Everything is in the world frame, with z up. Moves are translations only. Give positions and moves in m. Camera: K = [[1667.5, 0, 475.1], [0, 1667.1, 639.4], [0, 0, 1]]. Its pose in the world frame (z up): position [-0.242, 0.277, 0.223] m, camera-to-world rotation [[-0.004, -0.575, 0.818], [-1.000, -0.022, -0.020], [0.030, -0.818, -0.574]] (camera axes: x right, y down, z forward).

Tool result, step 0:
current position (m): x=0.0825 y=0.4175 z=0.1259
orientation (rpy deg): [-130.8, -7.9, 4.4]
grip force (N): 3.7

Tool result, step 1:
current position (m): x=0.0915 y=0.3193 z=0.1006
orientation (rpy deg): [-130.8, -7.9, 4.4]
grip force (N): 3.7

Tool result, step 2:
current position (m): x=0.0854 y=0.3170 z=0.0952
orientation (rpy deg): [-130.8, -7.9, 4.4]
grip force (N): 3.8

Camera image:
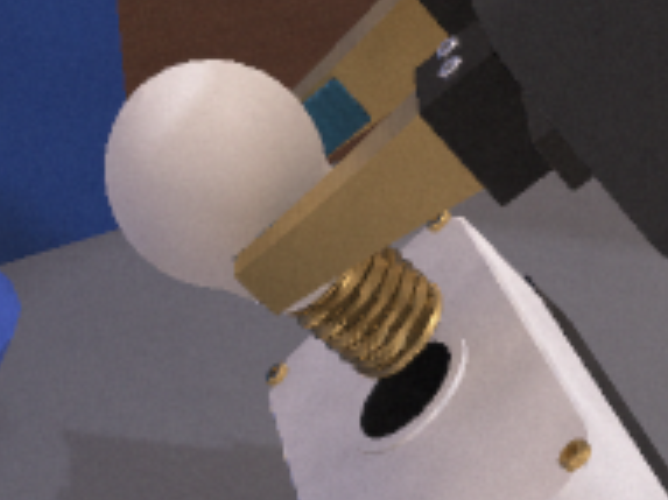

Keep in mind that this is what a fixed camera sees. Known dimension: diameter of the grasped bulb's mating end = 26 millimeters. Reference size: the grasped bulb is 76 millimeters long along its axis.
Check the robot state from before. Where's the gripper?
x=0.0854 y=0.3170 z=0.0952

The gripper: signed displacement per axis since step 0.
x=0.0029 y=-0.1005 z=-0.0307

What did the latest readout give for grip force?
3.8 N
